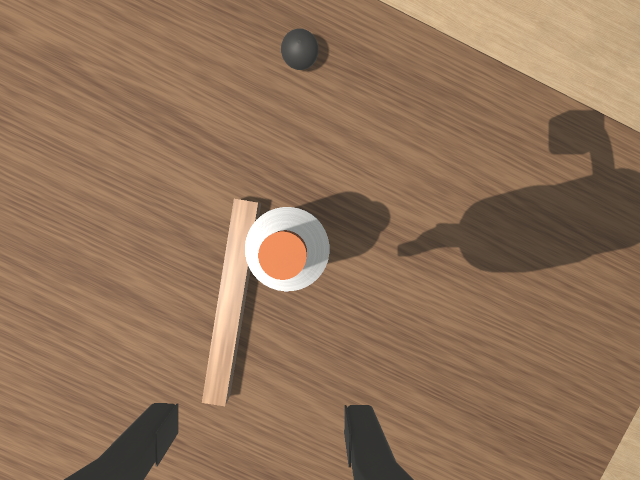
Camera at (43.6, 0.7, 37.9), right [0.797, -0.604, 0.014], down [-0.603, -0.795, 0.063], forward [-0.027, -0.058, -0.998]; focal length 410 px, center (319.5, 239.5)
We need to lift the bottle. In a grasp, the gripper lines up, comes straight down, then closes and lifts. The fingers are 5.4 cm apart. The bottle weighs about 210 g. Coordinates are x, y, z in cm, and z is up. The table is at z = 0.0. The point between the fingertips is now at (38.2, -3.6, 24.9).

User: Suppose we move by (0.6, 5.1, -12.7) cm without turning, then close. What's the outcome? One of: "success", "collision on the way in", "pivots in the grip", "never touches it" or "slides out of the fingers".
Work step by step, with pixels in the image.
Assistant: Open fingertips: (202, 248) and (288, 250)
Their height above the table: 12.2 cm
Way in: a finger hits the bottle at (286, 245).
Answer: collision on the way in

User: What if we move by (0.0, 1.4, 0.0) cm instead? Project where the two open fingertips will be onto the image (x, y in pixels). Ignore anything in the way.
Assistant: (151, 383) and (318, 385)

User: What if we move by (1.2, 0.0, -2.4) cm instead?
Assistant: (223, 368) and (364, 370)

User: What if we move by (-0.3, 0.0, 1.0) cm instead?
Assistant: (161, 439) and (339, 440)
